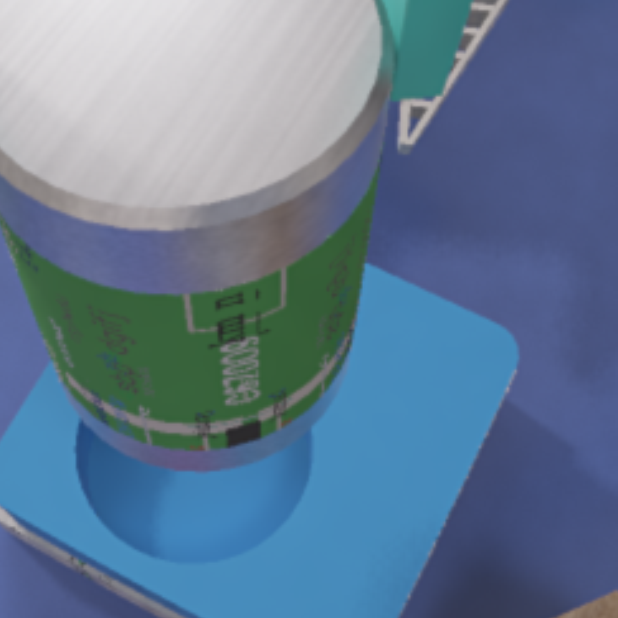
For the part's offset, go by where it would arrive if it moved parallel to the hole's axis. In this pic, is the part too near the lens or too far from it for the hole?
Too far
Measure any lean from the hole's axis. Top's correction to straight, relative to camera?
5.0° toward the camera.
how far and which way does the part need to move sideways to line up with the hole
6.8 mm left
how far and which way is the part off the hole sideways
6.8 mm right
